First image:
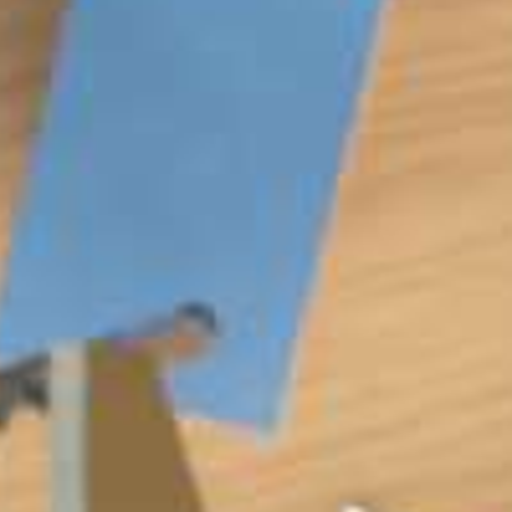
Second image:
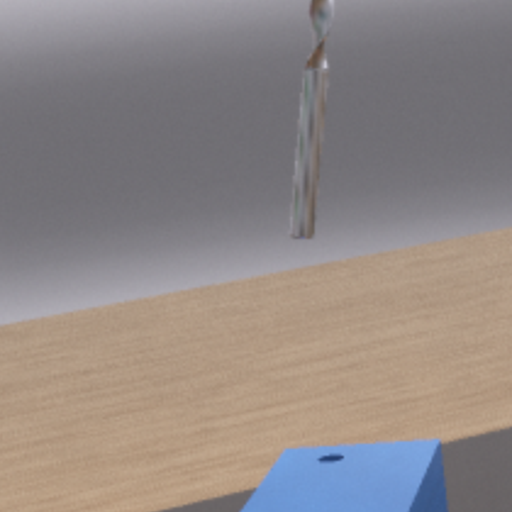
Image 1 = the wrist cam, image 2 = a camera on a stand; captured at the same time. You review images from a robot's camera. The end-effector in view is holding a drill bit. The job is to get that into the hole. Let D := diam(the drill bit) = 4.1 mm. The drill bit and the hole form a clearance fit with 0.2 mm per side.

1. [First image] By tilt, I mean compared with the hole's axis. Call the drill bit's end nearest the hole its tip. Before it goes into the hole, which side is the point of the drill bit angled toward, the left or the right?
It's angled toward the right.
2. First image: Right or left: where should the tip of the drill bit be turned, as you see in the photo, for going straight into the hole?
left
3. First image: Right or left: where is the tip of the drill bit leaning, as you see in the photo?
right
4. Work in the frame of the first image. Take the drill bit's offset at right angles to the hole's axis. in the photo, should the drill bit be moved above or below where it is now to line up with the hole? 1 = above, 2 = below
2
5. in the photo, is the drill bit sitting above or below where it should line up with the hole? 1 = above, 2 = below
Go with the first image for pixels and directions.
1
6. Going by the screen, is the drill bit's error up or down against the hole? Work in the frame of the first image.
The error is up on the screen.
